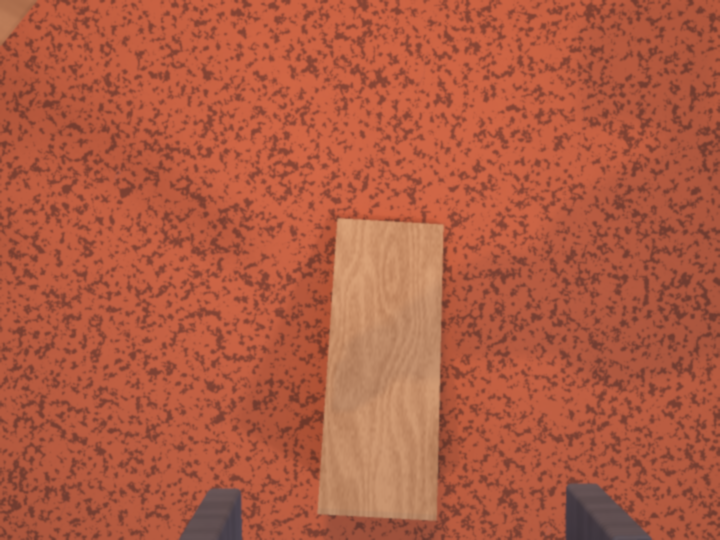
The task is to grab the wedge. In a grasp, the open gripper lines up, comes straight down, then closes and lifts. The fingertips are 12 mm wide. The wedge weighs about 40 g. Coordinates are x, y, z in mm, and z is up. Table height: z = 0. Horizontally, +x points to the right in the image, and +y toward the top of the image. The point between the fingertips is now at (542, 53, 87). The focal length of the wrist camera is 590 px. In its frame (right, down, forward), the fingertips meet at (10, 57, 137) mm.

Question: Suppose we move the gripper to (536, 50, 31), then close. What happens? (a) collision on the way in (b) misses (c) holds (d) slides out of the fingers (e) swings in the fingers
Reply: b
